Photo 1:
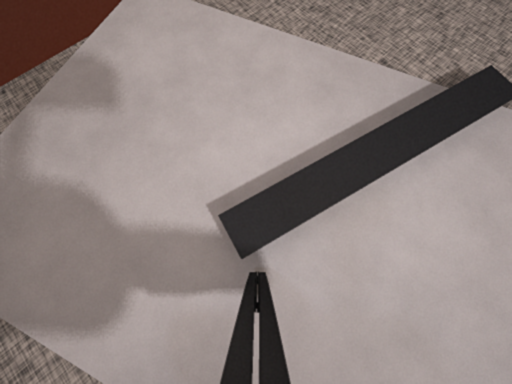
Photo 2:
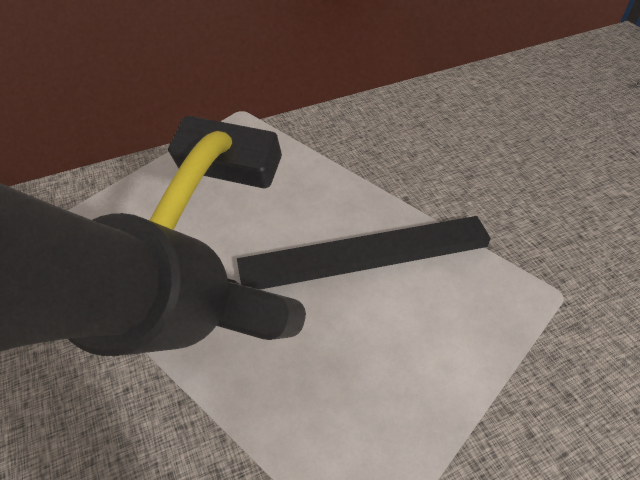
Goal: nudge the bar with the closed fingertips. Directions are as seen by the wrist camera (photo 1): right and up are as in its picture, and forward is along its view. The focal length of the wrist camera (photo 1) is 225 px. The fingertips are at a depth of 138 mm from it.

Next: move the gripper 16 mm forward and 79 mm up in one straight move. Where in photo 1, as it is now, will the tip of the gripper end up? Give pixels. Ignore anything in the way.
(257, 155)

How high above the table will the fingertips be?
15 mm

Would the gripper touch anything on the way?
Yes
